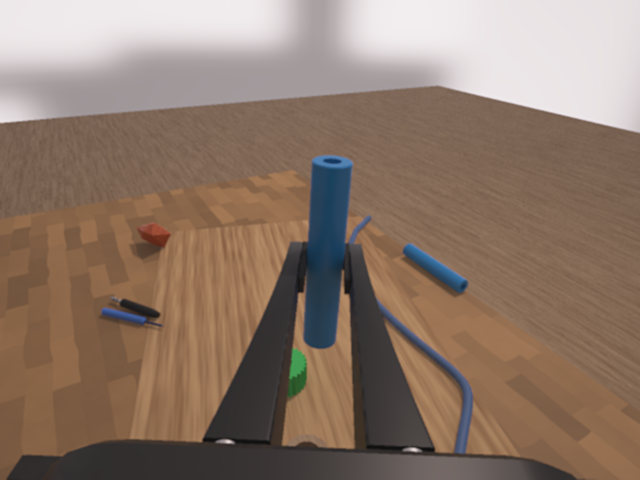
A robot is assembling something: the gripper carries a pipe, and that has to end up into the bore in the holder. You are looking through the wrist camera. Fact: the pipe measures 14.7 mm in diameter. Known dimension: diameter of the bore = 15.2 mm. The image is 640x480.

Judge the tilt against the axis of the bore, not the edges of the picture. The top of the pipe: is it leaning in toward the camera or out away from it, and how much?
Out away from the camera, 2 degrees
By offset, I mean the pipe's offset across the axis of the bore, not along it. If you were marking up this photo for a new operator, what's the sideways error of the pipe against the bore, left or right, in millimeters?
Right, 4.9 mm
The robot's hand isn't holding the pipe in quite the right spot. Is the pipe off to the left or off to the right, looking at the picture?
It's off to the right.
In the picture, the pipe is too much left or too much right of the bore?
Too much right
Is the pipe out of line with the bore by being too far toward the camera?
No
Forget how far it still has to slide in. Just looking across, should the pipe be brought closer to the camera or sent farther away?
closer
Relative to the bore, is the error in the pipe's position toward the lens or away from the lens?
Away from the lens
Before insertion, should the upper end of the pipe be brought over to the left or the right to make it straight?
left
